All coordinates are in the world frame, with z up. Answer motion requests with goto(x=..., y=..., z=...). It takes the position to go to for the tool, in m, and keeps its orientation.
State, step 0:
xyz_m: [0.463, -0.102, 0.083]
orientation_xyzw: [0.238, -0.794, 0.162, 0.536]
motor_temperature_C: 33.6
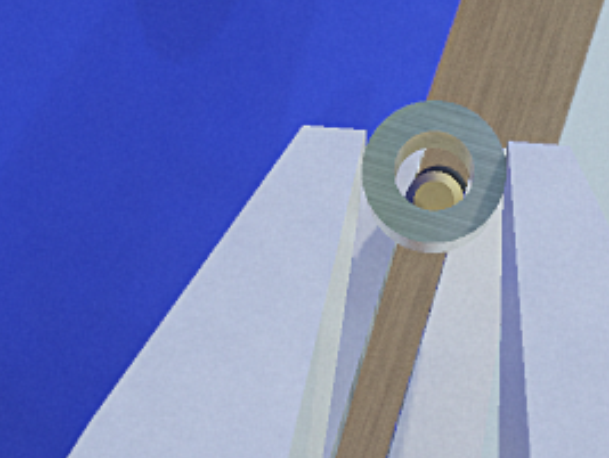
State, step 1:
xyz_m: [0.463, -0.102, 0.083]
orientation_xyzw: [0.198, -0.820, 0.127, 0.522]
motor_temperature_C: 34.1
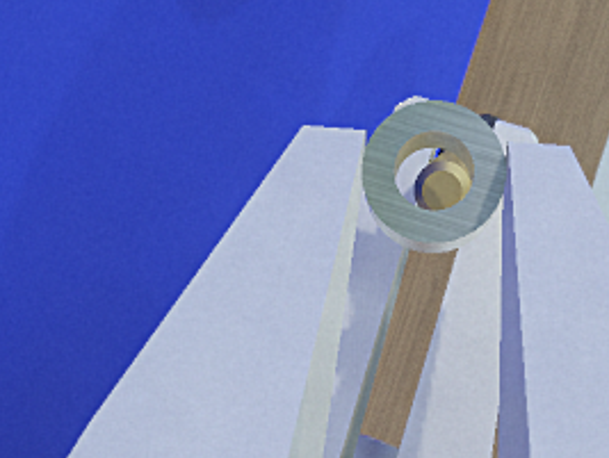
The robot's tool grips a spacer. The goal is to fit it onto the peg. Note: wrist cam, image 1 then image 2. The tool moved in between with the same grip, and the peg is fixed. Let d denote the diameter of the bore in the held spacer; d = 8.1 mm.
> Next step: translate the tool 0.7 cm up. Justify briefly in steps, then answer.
Now at [0.463, -0.102, 0.083]
Move by [0.000, 0.000, 0.007]
x: 0.463 + 0.000 = 0.463
y: -0.102 + 0.000 = -0.102
z: 0.083 + 0.007 = 0.090
So: goto(x=0.463, y=-0.102, z=0.090)
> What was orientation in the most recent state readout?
[0.198, -0.820, 0.127, 0.522]
